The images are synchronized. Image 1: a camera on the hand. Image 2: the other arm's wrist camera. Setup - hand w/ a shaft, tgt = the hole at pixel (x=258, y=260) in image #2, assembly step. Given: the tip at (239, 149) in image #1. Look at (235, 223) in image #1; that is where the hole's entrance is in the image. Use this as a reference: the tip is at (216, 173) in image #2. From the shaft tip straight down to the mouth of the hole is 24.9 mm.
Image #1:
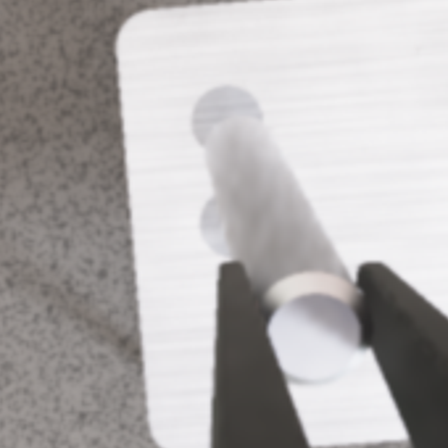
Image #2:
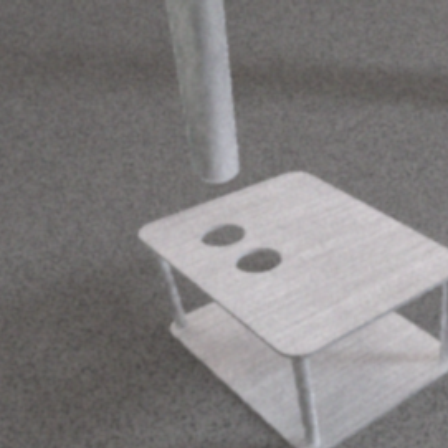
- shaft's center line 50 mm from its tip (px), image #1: (268, 221)
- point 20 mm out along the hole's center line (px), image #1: (241, 237)
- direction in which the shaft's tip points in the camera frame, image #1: [0.00, -0.22, 0.98]
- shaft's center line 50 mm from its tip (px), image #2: (195, 11)
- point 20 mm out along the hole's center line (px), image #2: (248, 207)
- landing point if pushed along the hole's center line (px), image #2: (231, 238)
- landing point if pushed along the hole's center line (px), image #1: (232, 140)
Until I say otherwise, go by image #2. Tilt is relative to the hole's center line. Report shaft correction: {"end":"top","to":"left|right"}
{"end":"top","to":"left"}
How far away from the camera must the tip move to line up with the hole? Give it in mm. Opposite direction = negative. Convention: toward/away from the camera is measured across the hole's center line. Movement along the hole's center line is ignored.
-17.2
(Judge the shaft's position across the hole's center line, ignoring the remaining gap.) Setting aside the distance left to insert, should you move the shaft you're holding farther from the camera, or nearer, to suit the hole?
Nearer
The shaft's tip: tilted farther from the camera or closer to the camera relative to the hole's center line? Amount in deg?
farther, 8°
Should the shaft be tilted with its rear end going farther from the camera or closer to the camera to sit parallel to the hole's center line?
farther
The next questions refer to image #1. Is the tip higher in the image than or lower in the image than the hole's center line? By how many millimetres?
higher, 18.9 mm
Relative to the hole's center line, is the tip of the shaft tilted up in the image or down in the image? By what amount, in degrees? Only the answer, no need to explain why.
up, 9°
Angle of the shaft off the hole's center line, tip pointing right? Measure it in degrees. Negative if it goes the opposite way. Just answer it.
-1
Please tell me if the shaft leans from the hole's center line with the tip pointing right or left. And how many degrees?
left, 1°
